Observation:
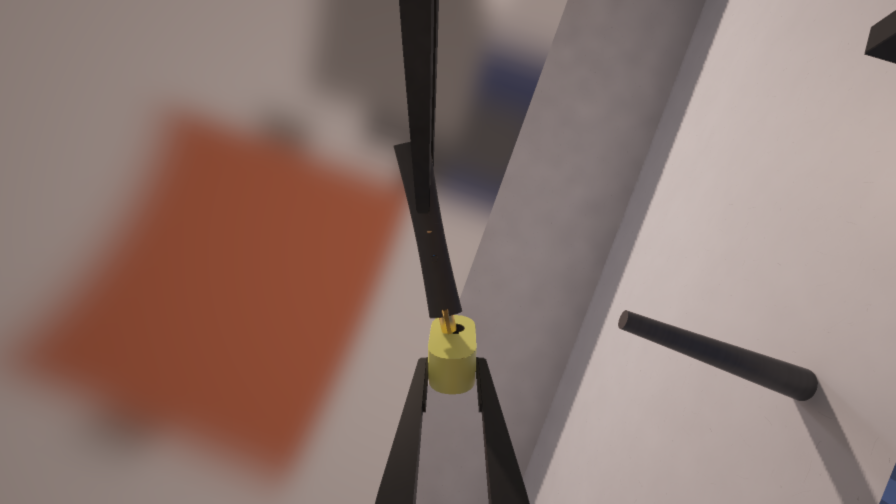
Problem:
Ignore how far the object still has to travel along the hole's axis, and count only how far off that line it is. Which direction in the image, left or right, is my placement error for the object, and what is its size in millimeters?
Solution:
Left, 3 mm
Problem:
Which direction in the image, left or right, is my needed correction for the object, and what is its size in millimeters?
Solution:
Right, 3 mm
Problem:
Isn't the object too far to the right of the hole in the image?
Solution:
No
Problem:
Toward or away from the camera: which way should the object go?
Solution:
Away from the camera
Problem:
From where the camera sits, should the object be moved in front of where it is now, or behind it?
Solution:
behind
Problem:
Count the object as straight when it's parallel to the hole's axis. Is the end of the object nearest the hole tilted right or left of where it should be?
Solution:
right
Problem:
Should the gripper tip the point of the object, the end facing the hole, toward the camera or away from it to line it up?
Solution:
Away from it
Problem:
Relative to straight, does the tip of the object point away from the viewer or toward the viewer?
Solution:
toward
